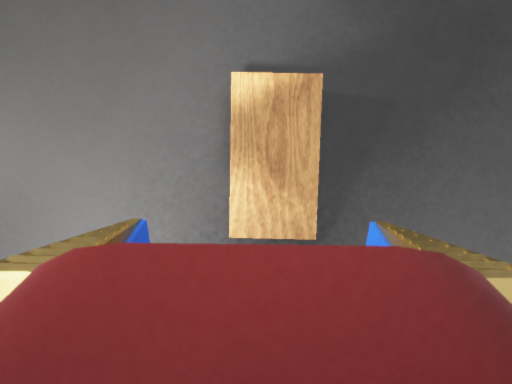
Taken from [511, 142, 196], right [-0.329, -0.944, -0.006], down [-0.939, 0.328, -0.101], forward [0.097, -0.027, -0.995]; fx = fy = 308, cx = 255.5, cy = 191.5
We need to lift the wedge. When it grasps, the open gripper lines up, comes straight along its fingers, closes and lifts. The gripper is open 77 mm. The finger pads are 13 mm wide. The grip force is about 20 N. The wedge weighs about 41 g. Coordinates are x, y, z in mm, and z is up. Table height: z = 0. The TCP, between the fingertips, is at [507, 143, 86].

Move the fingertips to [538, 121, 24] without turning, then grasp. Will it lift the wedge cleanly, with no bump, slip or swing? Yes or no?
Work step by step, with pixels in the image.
Open fingertips: [209, 164] and [345, 166]
Their height above the table: 24 mm
Way in: clear.
Between the pads: nothing. They close 11 mm short of it.
Answer: No

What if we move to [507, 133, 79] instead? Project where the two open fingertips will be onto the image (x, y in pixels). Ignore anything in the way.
[180, 225] and [385, 227]

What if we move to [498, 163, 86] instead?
[102, 277] and [322, 280]

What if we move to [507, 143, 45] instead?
[178, 231] and [337, 233]

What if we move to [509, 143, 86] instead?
[147, 228] and [364, 230]

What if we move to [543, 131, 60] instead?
[172, 146] and [342, 148]

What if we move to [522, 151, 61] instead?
[143, 205] and [317, 207]

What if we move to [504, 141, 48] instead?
[183, 236] and [345, 238]
